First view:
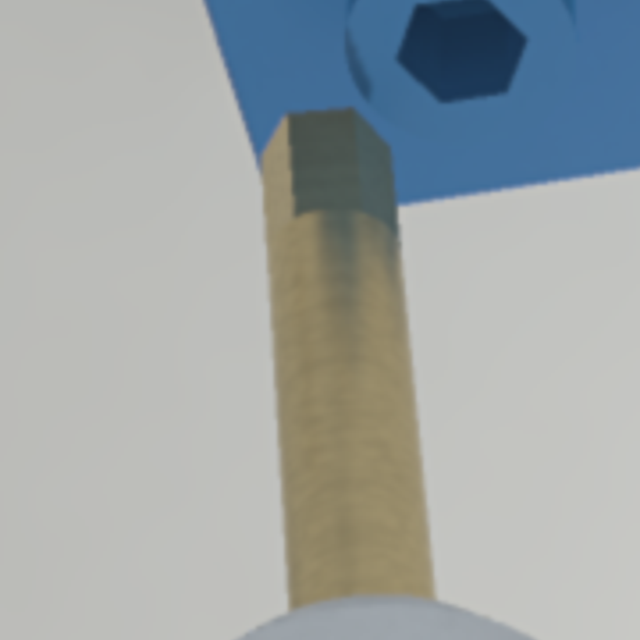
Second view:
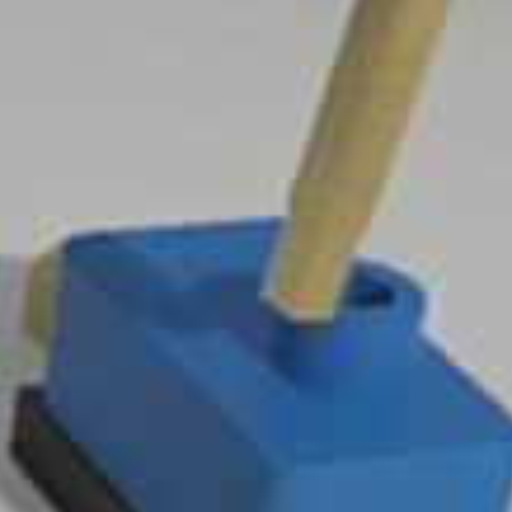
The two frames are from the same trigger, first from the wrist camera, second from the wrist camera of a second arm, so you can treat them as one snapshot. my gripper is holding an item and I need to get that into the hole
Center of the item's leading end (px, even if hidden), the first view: x=325, y=146
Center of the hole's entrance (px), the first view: x=461, y=49
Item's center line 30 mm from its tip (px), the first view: x=354, y=503
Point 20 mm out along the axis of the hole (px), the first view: x=459, y=238
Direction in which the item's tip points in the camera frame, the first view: [-0.16, -0.80, 0.59]
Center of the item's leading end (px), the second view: x=297, y=301
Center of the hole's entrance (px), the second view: x=357, y=289
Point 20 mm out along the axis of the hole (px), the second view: x=394, y=101
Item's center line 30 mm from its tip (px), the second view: x=393, y=28
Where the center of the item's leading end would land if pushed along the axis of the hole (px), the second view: x=294, y=317
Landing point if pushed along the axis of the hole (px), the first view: x=326, y=130
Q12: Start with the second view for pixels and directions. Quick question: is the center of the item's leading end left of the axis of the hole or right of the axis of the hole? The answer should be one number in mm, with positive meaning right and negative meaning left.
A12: -5.6
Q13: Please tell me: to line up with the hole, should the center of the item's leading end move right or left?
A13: Right
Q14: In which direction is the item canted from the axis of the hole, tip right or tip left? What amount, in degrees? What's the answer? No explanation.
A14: Left, 8 degrees
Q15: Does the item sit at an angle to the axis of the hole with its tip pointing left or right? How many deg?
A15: Left, 8 degrees
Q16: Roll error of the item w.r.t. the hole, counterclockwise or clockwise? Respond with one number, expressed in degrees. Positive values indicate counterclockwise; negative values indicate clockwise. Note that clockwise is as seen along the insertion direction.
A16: -8
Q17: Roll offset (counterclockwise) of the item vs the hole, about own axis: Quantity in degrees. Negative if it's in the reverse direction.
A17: -8
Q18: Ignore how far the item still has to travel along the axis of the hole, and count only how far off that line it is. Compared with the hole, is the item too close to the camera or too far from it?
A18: Too close
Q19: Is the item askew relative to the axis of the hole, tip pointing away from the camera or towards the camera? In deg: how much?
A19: Away, 6 degrees
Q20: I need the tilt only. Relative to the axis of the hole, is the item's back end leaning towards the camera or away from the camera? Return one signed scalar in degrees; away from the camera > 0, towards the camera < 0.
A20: -6
